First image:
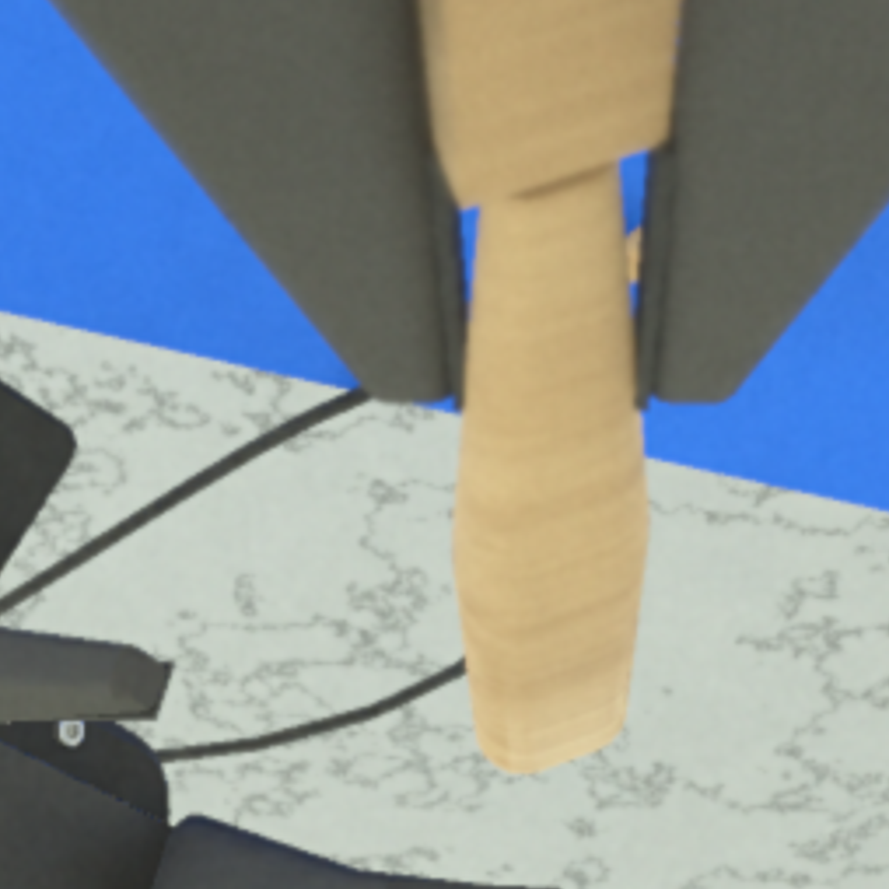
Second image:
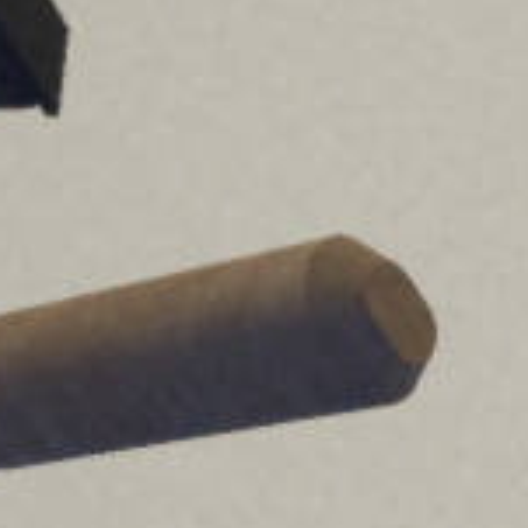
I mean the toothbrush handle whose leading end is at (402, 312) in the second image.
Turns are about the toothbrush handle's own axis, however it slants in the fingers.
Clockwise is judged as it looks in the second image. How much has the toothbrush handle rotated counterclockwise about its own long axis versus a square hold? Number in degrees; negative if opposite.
-21
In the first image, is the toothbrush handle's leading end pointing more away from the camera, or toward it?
away
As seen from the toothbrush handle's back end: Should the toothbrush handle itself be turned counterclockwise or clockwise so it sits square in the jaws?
clockwise
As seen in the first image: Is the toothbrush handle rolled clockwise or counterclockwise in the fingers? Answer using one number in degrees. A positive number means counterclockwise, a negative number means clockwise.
21
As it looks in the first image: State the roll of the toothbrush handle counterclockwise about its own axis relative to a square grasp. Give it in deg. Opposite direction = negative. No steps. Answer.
21
